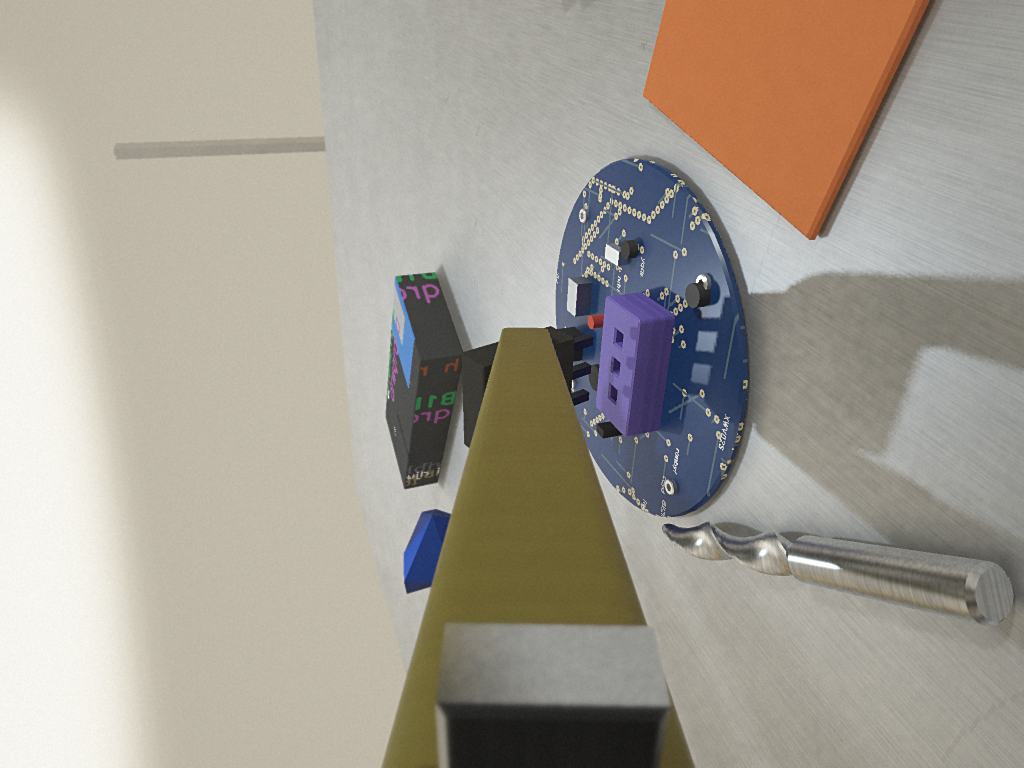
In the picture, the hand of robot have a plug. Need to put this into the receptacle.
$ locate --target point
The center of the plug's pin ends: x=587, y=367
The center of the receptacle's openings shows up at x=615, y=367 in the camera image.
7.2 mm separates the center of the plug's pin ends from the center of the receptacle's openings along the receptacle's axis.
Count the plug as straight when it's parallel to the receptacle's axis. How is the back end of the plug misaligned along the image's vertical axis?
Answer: Tilted down
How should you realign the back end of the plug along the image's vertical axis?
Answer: Tilt it up
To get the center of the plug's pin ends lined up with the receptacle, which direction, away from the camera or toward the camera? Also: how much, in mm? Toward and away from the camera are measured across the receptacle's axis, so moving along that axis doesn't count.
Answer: toward, 1.1 mm
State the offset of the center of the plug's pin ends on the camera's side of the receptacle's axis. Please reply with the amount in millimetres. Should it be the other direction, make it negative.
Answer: -1.1
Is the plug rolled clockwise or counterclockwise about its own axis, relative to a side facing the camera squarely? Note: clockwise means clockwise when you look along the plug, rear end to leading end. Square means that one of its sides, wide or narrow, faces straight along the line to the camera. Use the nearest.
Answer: clockwise
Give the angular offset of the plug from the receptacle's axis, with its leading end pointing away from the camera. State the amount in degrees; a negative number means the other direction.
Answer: 13
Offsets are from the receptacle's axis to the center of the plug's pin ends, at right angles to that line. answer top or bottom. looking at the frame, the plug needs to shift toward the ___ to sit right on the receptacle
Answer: bottom
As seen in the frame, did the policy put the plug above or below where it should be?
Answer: Above
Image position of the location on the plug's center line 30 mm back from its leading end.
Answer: x=492, y=401
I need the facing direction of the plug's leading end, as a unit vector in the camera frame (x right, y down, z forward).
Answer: [0.81, -0.27, 0.53]
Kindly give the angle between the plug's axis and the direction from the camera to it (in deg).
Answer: 52°
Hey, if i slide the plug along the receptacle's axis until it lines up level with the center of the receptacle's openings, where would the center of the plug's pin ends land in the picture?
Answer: x=612, y=363
